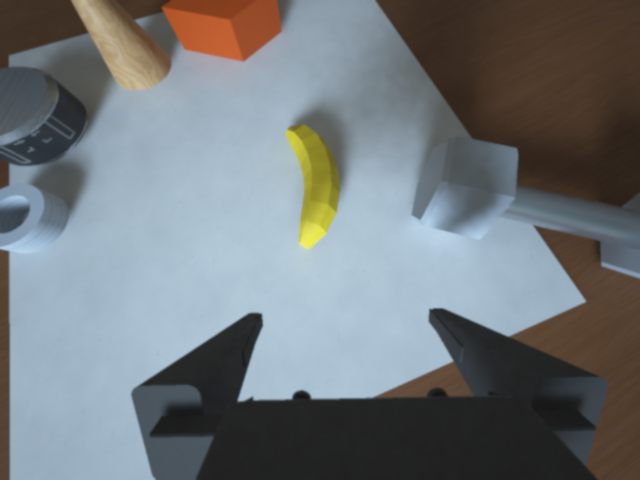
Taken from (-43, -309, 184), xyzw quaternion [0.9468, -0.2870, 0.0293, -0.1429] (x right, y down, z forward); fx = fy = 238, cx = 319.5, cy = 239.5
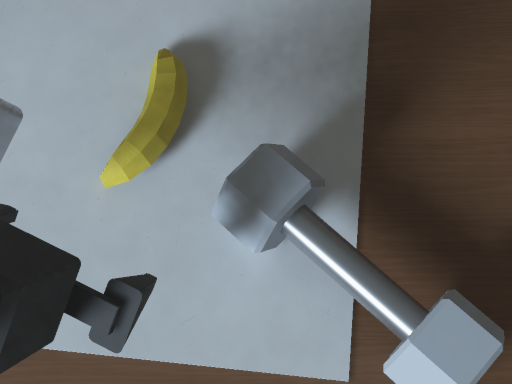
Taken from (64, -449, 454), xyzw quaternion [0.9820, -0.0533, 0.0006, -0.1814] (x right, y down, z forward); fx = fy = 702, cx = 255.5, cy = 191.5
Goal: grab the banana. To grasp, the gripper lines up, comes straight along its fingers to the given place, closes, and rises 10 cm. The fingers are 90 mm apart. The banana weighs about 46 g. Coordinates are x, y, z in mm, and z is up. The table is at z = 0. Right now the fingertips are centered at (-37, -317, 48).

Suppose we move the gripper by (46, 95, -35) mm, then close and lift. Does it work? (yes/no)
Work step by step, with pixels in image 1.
Open fingertips: (265, 182) and (376, 178)
Their height above the table: 13 mm
Way in: clear.
The fingers overlap it by 16 mm from their tips.
Width at the pads: 28 mm
Once gripped, the pads press on it head-on.
Weight: about 46 g
Center of mass: (315, 176)
The pads can hold that.
Answer: yes

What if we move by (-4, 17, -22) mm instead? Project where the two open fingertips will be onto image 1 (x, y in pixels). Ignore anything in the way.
(253, 299) and (392, 295)

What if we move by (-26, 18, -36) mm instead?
(231, 315) and (360, 312)
